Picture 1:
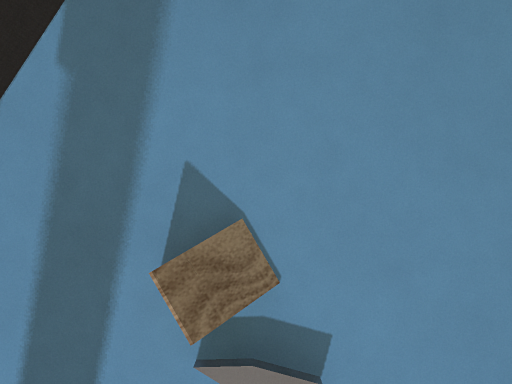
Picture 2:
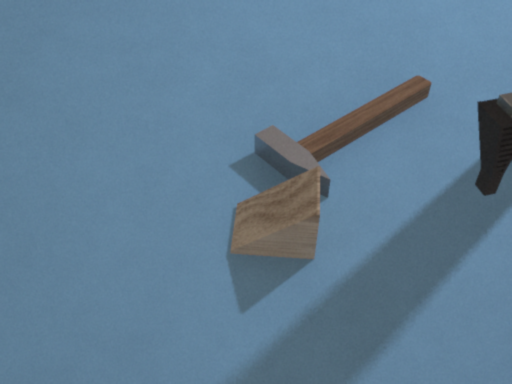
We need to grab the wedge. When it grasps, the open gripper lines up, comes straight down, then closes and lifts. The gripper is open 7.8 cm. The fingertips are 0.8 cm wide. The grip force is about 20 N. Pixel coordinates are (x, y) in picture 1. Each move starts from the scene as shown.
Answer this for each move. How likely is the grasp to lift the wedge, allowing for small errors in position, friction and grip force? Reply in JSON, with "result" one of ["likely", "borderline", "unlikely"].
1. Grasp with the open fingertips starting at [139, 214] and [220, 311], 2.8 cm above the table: {"result": "unlikely"}
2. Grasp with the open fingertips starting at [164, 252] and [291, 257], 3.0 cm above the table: {"result": "unlikely"}
